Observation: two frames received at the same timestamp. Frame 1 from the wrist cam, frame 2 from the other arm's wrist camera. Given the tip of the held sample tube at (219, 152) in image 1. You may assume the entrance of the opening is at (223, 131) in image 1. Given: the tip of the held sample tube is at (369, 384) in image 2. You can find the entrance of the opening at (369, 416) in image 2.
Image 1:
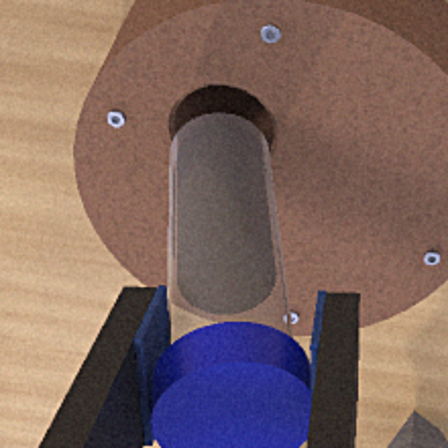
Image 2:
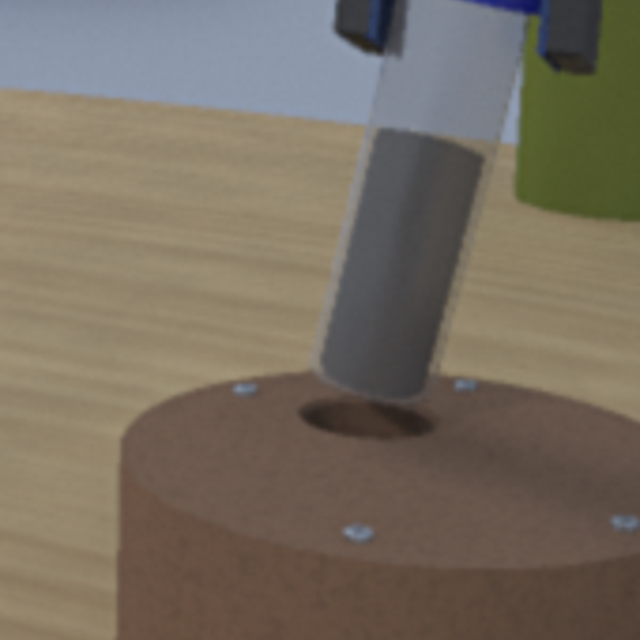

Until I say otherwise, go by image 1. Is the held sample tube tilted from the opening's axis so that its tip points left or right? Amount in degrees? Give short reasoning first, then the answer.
Tip at (219, 152)
50 mm back along its center line: (228, 308)
If it were straight, that would be at (177, 314)
The difference has a component of 48.4 px right
At about 5.76 px/mm, that's 48.4 / 5.76 = 8.4 mm
Its rear end leans asin(8.4 / 50) = 10° that way, so its tip points left
So: 10° left
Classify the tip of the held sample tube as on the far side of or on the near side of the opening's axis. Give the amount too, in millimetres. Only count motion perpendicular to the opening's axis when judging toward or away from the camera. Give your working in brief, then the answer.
Image 1: tip at (219, 152), opening at (223, 131)
Image 2: tip at (369, 384), opening at (369, 416)
Let g be the gap along the axis, d the offset away from image 1's camera, and s the offset to the right in image 1
s ≈ 0.4 mm
In image 1 it looks 4.7 mm out along the axis: 0.57 g + 0.82 d = 4.7
In image 2 it looks 5.4 mm out along the axis: 0.95 g - 0.26 d - 0.15 s = 5.4
Solving: g = 6.1 mm, d = 1.5 mm
So: 1.5 mm to the far side
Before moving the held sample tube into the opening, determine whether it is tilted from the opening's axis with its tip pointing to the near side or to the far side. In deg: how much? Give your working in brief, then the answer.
If it were straight, the held sample tube would be seen about 36° from end-on
It's seen about 33° from end-on
Its rear end leans 36 - 33 = 3° to the near side, so its tip points to the far side
So: 3° to the far side
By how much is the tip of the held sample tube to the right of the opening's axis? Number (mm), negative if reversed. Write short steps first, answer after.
Tip at (219, 152), opening at (223, 131)
Gap along the axis ≈ 6.1 mm
Pushed straight in, it lands at (223, 137)
Its miss has a component of 2.0 px right
Scale that way ≈ 4.59 px/mm
Offset = 2.0 / 4.59 = 0.4 mm
So: 0.4
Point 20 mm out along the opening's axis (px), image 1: (209, 185)
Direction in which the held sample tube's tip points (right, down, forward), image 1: [-0.15, -0.61, 0.78]
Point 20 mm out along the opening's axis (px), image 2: (377, 301)
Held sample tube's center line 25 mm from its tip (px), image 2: (405, 242)
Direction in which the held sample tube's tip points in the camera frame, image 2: [-0.19, 0.89, 0.42]
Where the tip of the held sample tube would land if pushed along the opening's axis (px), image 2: (367, 419)
